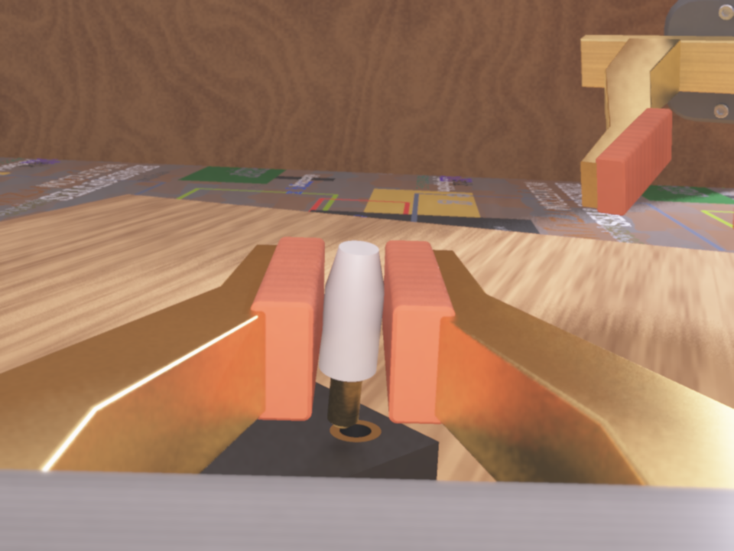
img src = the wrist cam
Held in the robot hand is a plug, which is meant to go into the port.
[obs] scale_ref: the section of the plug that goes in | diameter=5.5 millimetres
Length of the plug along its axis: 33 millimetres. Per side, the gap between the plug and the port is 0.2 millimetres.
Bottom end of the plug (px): [342, 422]
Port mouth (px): [355, 430]
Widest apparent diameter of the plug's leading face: 22 px
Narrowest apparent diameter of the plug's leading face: 12 px
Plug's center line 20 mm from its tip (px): [352, 318]
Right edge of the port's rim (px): [371, 431]
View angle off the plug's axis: 57°
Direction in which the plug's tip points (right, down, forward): [-0.09, 0.92, 0.38]
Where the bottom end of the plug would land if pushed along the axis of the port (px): [342, 437]

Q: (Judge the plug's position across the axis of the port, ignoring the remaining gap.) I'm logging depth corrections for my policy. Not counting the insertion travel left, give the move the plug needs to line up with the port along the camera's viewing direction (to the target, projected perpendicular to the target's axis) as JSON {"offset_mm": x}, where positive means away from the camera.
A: {"offset_mm": 2.8}

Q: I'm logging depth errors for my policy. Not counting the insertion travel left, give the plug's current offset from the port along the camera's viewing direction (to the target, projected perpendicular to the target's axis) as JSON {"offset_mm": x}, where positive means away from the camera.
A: {"offset_mm": -2.8}

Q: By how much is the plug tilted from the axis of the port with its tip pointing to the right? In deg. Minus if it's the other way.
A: -3

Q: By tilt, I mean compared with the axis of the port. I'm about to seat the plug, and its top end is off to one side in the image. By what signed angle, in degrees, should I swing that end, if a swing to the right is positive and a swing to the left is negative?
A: -3°

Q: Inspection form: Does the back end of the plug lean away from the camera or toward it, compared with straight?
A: The back end leans 9° toward the camera.

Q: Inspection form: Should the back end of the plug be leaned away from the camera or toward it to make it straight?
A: The back end should be leaned 9° away from the camera.
